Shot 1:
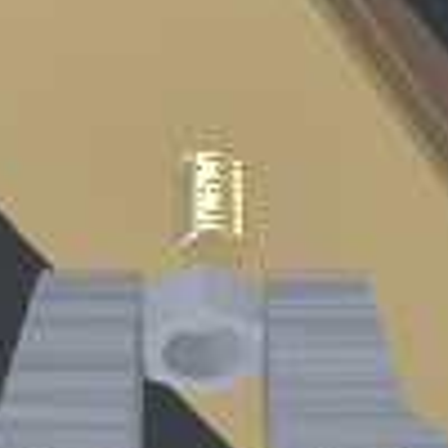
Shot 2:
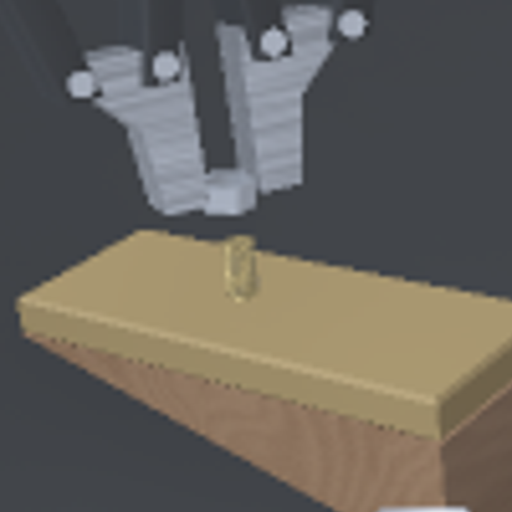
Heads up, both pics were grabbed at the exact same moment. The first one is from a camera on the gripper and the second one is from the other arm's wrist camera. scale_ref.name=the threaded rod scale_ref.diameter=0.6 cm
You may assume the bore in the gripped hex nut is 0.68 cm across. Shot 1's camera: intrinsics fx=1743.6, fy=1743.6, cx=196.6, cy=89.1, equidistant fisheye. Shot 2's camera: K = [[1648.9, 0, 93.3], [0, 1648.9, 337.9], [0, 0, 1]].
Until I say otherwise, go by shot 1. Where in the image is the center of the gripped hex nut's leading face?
[199, 305]

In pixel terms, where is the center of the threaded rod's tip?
[211, 253]

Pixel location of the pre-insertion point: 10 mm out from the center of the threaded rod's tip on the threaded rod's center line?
[212, 341]

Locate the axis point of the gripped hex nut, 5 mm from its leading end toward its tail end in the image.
[204, 351]

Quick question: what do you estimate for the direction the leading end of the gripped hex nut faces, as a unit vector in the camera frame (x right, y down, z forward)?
[-0.08, -0.65, 0.76]

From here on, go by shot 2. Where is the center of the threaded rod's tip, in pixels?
[238, 241]

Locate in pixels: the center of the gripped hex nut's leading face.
[226, 206]

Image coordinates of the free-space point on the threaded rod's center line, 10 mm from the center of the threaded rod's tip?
[232, 191]

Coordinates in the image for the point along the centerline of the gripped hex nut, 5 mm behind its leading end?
[225, 180]

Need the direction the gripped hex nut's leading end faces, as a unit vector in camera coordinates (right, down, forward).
[0.07, 0.91, 0.40]

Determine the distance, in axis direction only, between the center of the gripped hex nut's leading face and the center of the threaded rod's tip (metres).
0.0070 m

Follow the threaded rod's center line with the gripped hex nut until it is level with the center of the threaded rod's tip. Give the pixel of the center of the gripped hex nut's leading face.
[230, 241]

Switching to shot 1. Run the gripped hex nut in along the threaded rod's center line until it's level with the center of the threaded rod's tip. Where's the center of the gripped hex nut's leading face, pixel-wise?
[199, 245]

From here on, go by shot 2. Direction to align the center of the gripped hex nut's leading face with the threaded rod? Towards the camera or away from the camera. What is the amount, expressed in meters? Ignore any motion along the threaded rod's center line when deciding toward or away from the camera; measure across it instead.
Towards, 0.0007 m

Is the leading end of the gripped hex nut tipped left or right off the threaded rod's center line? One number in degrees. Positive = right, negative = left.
-4

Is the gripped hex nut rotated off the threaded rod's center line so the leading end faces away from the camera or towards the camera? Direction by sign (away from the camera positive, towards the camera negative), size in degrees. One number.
-2

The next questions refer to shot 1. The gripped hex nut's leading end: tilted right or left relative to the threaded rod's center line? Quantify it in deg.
Left, 4°
